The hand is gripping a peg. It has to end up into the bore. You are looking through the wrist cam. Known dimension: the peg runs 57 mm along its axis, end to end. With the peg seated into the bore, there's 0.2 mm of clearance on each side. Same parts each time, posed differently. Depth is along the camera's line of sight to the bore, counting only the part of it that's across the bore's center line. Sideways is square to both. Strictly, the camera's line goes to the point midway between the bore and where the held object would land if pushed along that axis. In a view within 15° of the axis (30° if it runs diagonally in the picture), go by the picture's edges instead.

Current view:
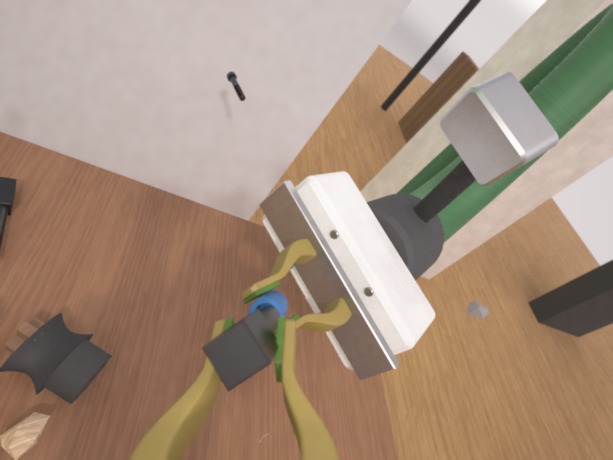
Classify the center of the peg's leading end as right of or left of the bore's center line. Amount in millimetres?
2.0 mm right
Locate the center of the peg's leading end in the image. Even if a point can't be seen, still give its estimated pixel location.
[268, 318]

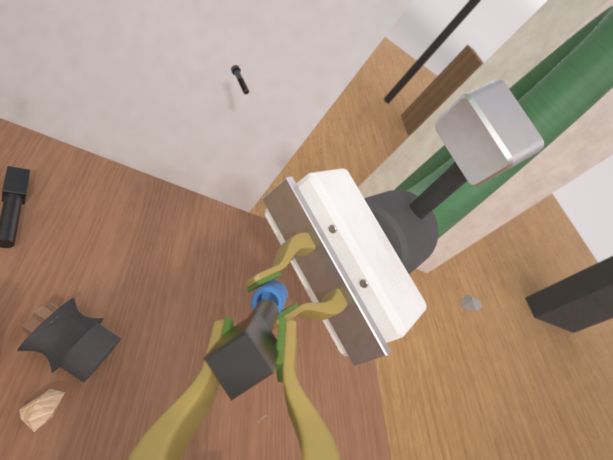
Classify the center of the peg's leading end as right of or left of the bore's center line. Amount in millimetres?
2.1 mm right
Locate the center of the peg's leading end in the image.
[266, 311]

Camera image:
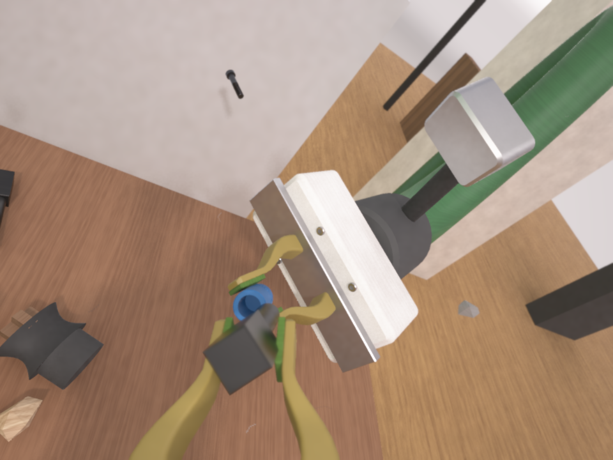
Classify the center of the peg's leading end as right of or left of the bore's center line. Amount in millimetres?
9.2 mm right
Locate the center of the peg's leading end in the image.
[267, 315]

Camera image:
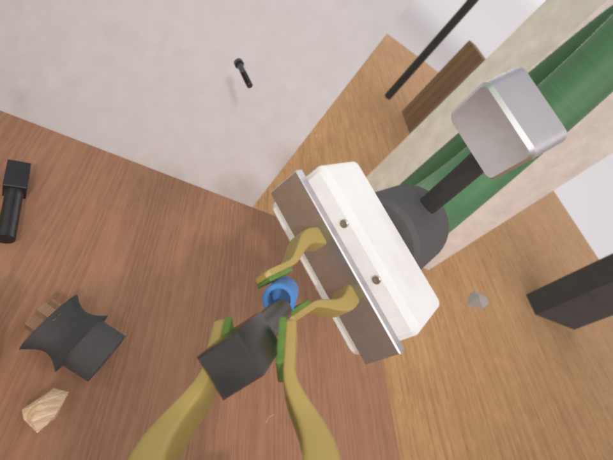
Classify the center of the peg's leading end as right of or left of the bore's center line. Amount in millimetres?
1.6 mm right
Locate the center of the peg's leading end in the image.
[280, 310]

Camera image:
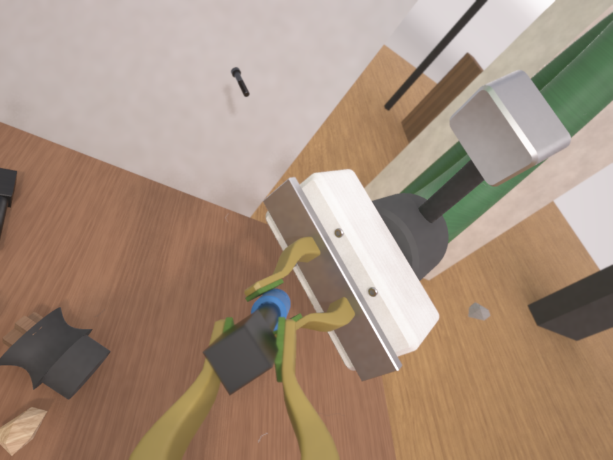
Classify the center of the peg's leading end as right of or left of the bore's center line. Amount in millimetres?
0.0 mm
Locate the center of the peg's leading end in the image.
[267, 315]

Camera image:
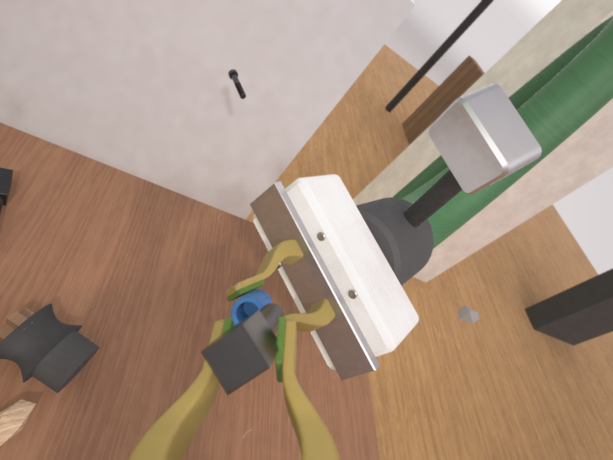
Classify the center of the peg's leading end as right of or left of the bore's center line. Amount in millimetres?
11.1 mm right
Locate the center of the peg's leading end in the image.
[271, 315]

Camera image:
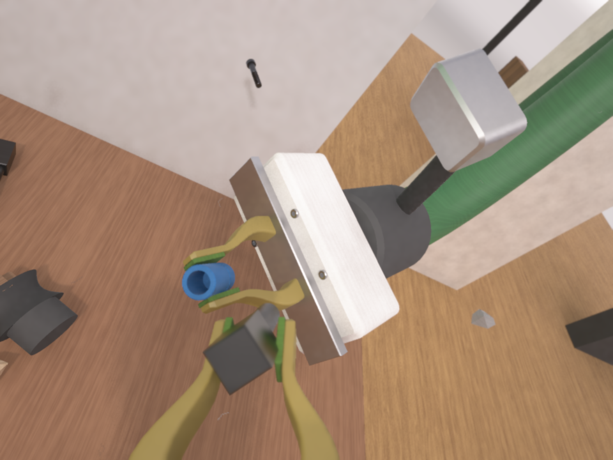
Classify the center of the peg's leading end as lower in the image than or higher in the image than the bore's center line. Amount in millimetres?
22.6 mm lower
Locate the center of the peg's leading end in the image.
[267, 315]
